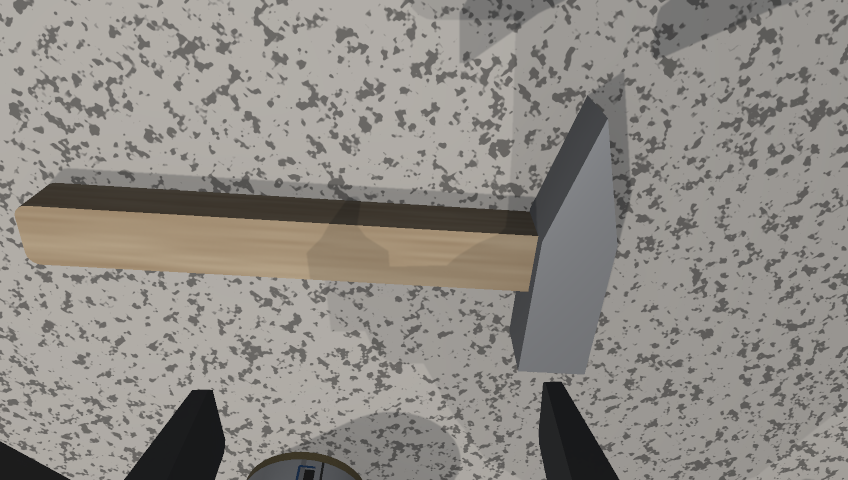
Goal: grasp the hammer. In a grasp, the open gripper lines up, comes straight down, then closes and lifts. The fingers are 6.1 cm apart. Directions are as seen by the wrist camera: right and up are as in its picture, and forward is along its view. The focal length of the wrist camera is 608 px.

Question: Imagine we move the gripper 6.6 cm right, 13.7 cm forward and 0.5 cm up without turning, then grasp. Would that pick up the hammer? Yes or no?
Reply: Yes

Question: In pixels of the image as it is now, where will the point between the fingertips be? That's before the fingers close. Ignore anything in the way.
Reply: (562, 305)

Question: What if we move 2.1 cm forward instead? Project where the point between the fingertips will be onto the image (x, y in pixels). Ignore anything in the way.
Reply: (386, 385)

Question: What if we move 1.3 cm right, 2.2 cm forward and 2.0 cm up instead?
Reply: (445, 296)

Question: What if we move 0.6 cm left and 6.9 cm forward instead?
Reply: (375, 347)

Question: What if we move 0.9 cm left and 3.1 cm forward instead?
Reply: (353, 375)

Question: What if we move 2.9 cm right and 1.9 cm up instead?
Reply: (534, 312)

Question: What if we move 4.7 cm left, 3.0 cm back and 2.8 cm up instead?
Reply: (27, 270)

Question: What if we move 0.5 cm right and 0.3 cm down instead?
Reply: (407, 427)
